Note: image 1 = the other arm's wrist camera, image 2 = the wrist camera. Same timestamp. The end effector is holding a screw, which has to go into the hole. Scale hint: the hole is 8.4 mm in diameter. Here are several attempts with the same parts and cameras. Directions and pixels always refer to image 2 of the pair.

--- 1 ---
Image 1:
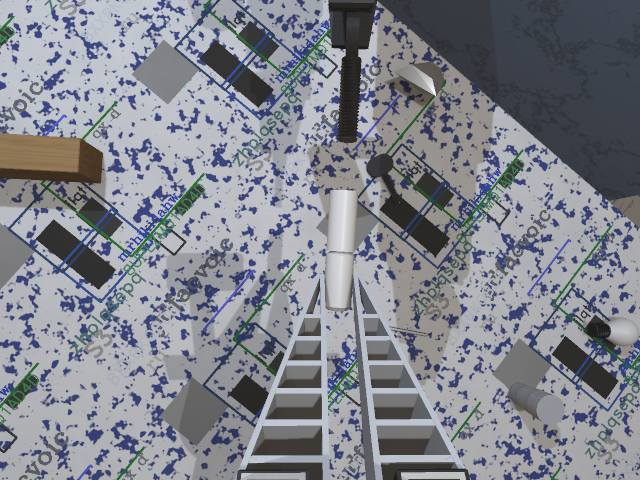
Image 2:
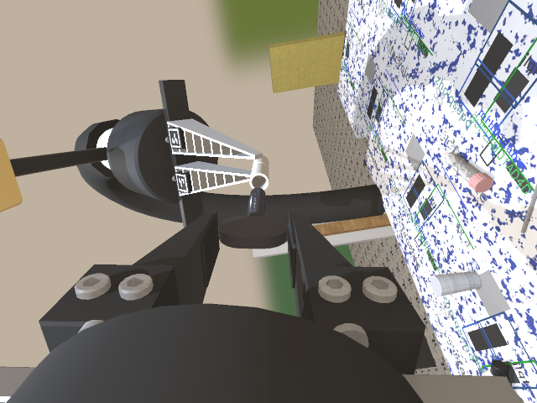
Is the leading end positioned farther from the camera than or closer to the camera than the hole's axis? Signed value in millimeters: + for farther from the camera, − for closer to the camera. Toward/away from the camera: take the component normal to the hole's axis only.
0.0
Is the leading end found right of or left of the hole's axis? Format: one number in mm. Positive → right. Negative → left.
0.1
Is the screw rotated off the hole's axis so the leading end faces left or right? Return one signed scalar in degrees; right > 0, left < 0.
0

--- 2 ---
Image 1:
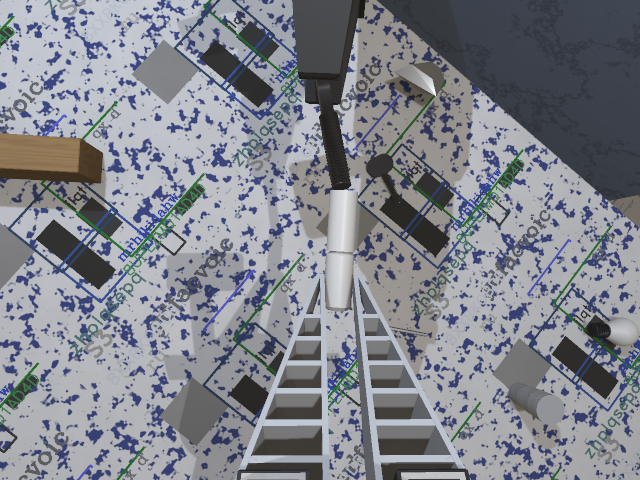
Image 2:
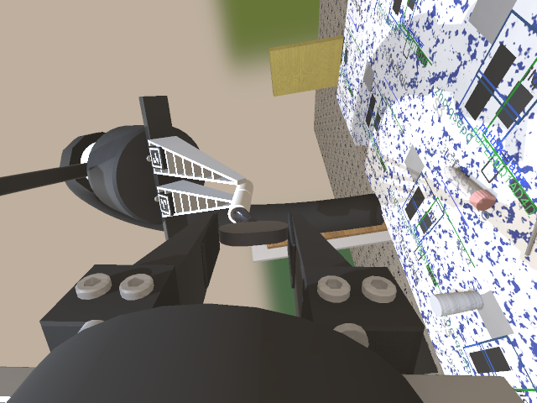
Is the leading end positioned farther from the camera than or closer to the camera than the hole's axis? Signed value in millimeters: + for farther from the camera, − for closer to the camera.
-1.3
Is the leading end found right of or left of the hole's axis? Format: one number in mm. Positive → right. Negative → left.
0.9
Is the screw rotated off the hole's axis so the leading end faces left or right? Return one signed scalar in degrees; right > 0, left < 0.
-10

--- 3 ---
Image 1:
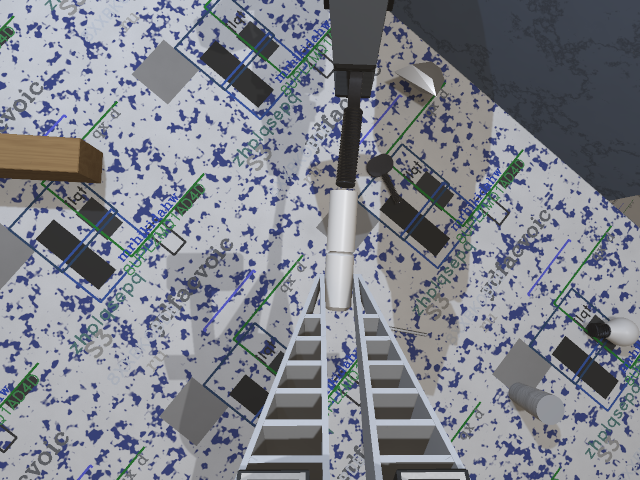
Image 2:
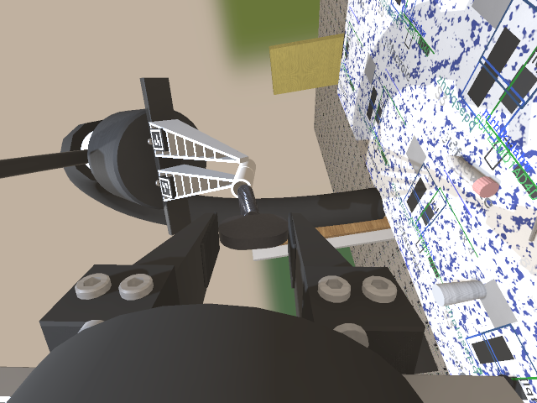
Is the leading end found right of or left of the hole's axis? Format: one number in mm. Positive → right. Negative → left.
2.1
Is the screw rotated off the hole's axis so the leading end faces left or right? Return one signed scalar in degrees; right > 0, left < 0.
-10

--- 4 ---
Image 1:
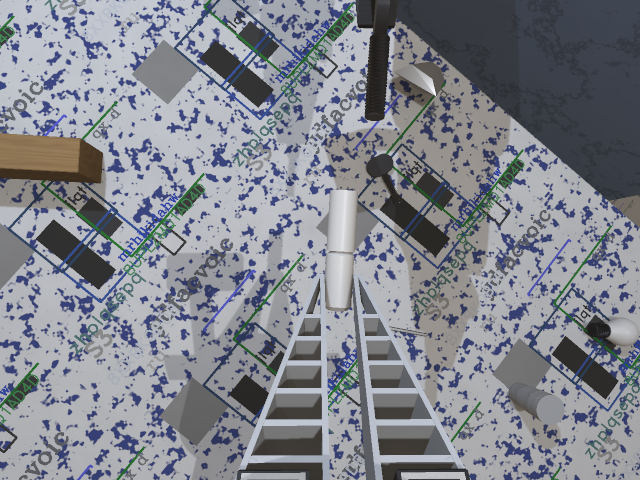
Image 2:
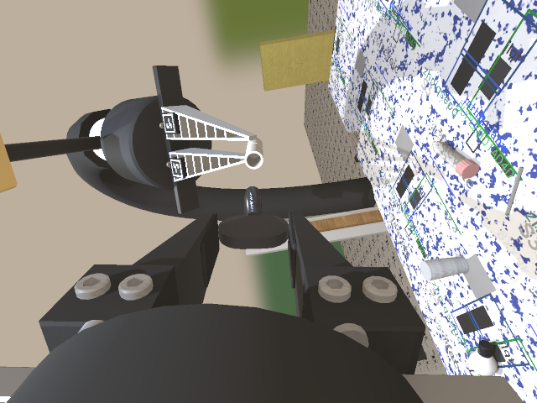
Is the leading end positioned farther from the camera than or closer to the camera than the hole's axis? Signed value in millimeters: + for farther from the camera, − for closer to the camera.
9.8
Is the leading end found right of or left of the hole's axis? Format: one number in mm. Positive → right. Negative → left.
0.8
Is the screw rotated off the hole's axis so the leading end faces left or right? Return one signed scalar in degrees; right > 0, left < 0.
-2

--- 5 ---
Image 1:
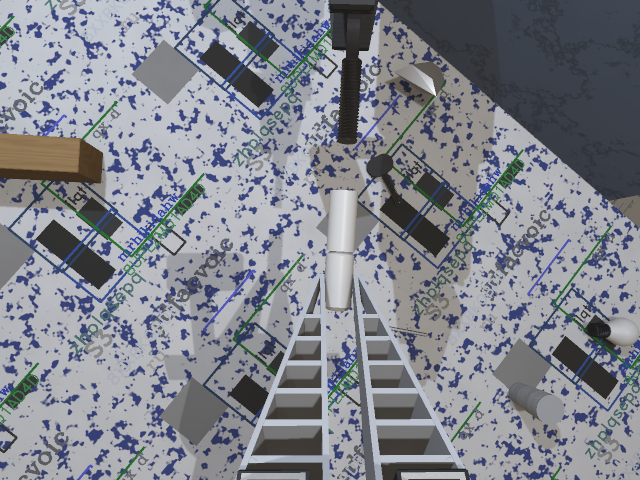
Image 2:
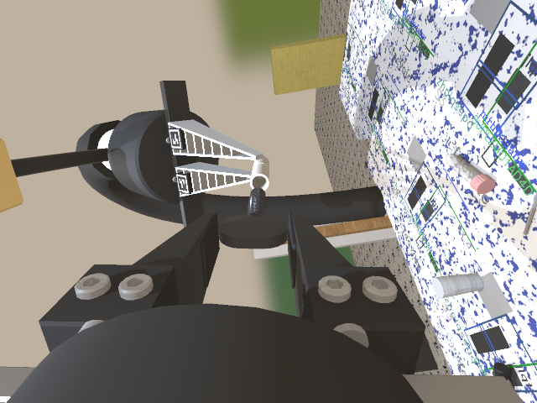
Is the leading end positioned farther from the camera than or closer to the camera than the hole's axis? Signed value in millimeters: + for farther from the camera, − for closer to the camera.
0.0
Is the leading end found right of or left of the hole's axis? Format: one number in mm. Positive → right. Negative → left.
0.0
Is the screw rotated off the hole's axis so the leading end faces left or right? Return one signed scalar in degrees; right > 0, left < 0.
0

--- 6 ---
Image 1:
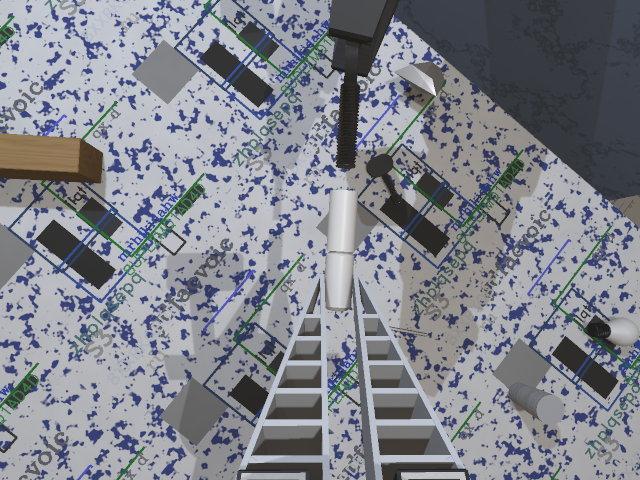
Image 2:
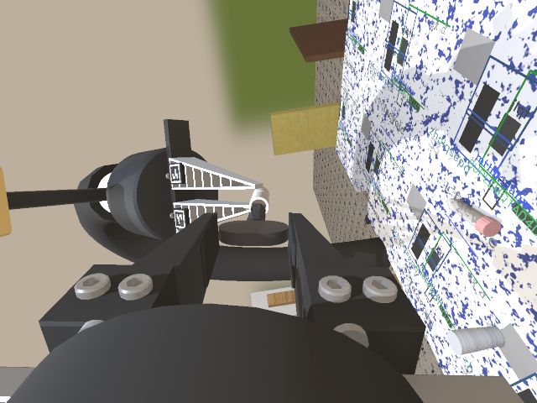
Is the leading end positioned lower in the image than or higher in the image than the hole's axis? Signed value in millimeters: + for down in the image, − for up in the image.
0.0
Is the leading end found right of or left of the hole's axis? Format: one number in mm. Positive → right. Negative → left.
0.1
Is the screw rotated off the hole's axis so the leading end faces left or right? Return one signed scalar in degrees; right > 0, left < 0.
0
